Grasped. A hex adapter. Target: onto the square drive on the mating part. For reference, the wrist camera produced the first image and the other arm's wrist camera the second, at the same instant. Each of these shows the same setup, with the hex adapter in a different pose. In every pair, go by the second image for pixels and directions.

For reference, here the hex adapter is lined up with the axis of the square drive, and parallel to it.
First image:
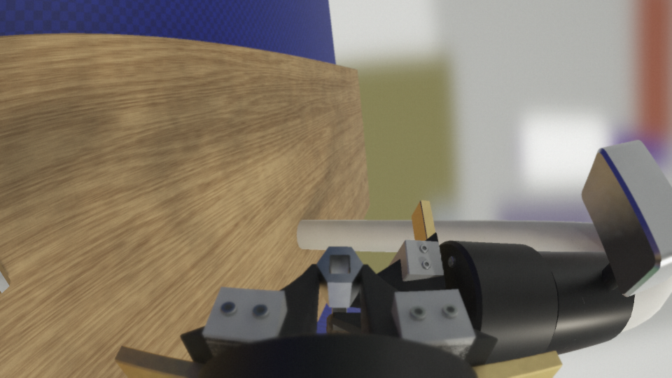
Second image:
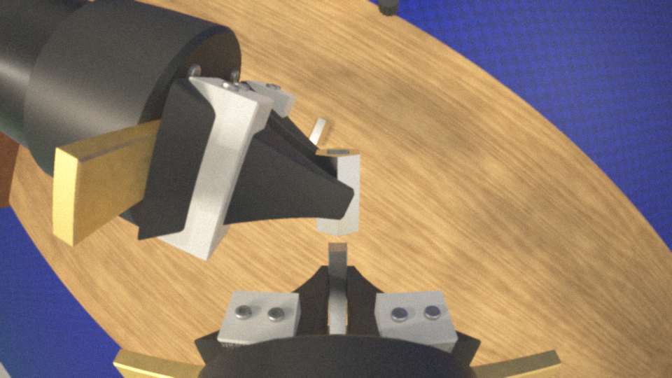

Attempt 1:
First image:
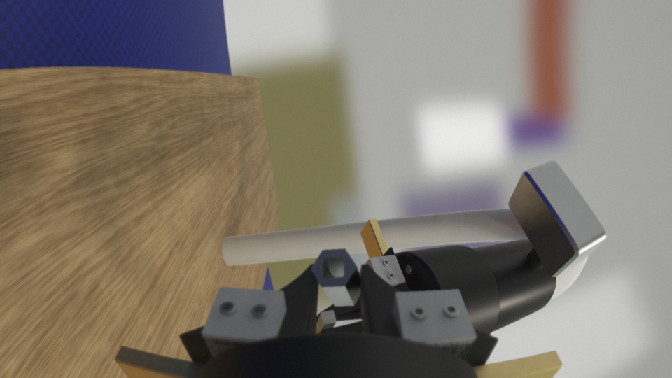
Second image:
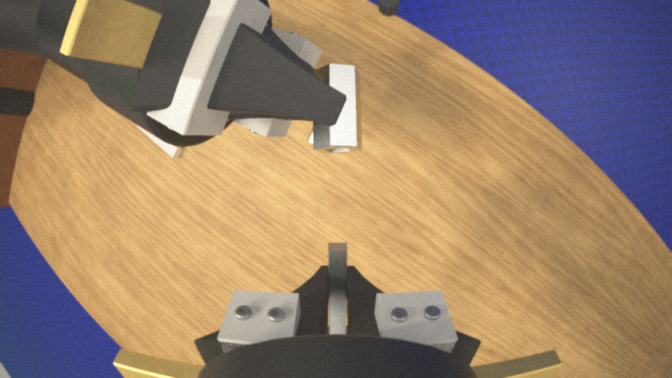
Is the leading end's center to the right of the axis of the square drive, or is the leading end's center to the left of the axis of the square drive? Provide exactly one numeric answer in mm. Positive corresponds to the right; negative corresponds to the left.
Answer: 0.0
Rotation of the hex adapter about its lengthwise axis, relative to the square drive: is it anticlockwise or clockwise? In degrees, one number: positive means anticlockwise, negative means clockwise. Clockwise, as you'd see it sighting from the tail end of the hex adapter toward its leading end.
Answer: -15.9
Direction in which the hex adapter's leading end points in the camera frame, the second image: [0.01, 1.00, -0.04]
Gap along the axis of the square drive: 32.7 mm

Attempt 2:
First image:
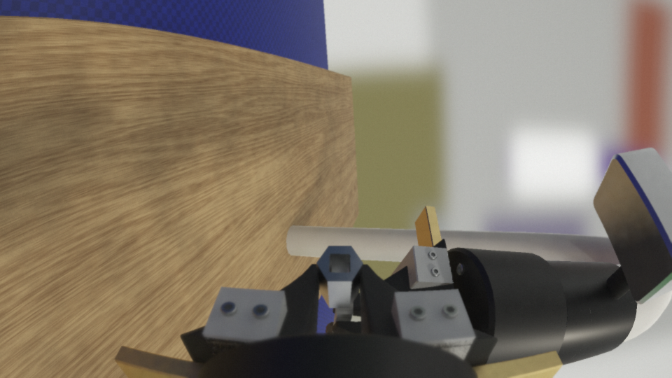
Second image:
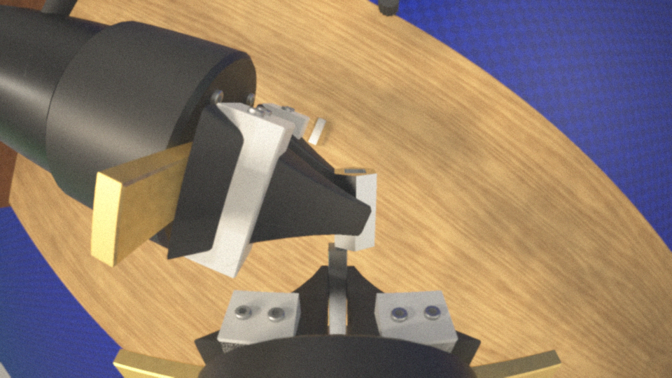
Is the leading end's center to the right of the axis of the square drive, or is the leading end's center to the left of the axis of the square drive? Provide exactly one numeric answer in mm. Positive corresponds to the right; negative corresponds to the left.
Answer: 5.4
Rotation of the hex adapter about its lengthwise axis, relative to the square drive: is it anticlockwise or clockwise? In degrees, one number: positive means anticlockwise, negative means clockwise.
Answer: 0.0
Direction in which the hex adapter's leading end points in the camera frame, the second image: [0.00, 0.97, 0.25]
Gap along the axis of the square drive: 0.5 mm

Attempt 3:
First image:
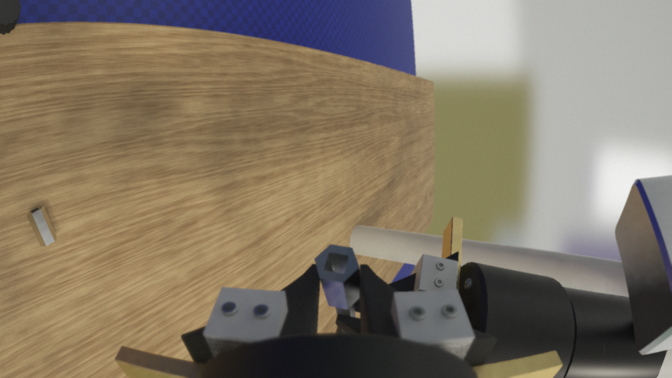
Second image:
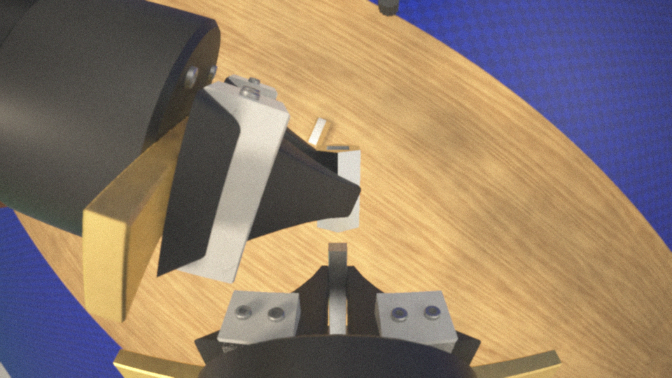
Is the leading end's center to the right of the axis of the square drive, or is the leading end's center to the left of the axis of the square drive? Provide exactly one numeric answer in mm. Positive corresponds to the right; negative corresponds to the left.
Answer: 0.1
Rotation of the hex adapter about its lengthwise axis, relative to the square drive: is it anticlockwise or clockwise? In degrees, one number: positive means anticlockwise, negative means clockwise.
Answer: 0.0
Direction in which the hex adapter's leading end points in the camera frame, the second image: [0.00, 0.95, 0.30]
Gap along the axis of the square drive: 8.5 mm

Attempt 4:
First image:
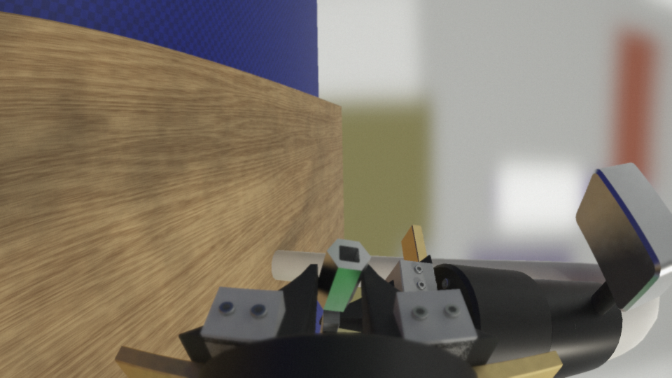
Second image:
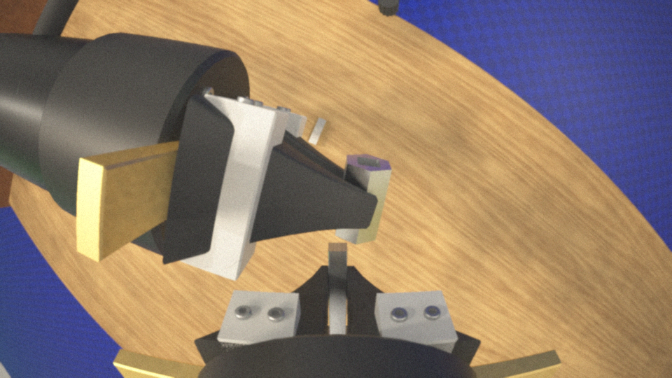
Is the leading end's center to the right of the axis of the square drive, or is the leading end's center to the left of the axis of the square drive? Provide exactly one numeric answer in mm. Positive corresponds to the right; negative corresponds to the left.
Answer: 5.6
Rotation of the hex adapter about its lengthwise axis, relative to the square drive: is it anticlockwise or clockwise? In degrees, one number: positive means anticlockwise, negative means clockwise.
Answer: 0.0
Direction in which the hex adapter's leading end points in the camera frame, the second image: [-0.14, 0.90, 0.42]
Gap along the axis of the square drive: 5.3 mm

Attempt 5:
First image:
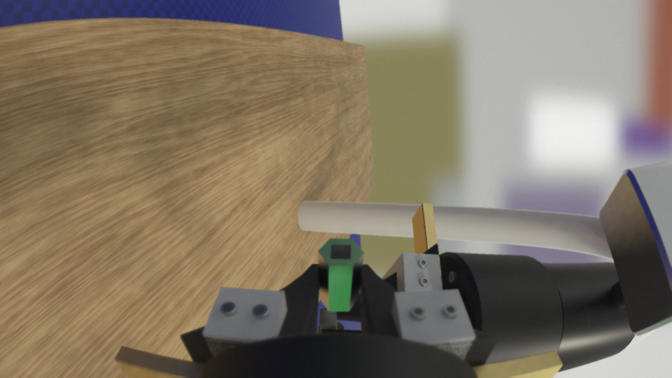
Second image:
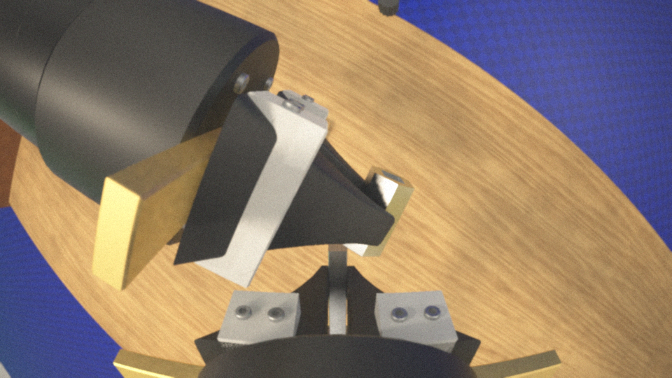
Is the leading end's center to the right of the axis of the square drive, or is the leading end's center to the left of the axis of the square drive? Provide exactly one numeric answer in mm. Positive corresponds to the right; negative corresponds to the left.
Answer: 7.1
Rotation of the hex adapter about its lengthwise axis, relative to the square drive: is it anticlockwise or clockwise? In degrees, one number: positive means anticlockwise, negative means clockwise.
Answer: 1.4
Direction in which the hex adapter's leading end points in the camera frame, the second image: [-0.38, 0.88, 0.30]
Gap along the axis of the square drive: 2.6 mm
